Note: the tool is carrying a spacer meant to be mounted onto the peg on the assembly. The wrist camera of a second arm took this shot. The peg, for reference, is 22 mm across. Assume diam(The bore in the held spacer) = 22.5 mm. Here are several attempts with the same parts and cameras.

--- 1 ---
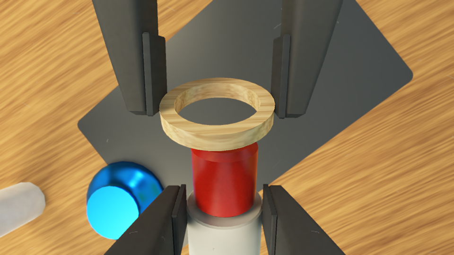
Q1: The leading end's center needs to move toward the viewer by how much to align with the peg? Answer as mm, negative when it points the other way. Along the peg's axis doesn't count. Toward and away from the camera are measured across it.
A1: -11.6

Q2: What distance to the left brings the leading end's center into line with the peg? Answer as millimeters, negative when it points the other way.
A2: -2.0
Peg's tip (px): [224, 139]

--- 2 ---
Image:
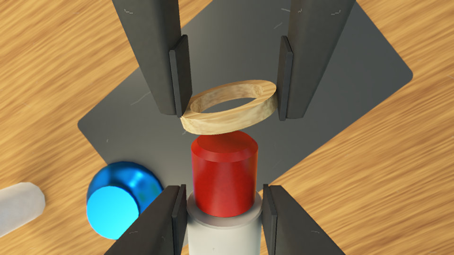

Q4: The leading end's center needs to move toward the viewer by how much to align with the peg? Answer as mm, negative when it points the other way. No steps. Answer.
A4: -1.9

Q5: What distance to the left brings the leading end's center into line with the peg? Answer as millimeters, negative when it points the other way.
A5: 1.7
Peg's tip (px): [224, 139]

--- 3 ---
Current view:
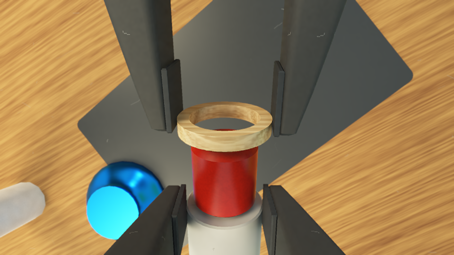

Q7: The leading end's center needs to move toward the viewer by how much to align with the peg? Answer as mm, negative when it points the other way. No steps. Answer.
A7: 0.2

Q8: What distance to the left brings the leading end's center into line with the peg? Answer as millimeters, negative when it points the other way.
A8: 0.0
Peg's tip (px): [224, 139]

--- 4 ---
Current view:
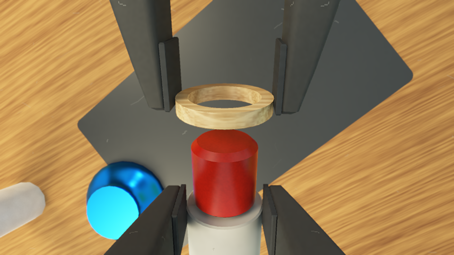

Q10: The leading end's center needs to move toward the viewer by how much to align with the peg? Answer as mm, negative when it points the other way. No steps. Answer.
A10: 0.0

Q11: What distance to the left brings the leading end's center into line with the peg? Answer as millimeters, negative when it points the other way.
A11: 0.0
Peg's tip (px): [224, 139]

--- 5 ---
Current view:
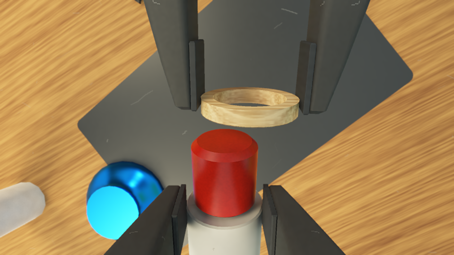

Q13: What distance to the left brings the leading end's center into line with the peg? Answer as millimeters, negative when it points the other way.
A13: 7.6
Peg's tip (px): [224, 139]

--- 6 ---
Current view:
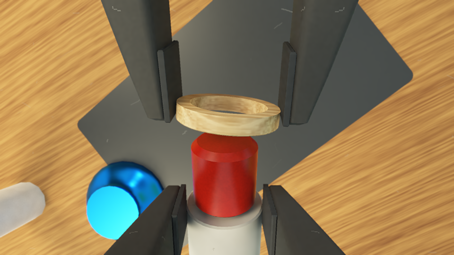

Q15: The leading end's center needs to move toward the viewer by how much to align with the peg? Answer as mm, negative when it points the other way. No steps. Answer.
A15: -5.9

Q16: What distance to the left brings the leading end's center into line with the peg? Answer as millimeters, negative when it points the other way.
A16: 0.8
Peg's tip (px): [224, 139]

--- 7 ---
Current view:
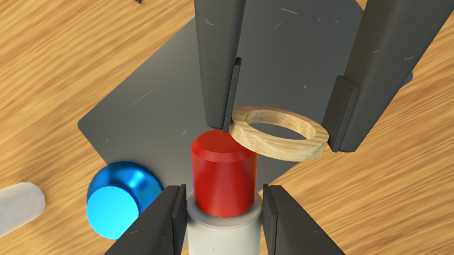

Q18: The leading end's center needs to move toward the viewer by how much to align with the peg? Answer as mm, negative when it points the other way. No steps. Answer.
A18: -1.6

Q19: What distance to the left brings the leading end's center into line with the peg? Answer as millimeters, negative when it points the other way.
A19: 16.2
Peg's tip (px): [224, 139]
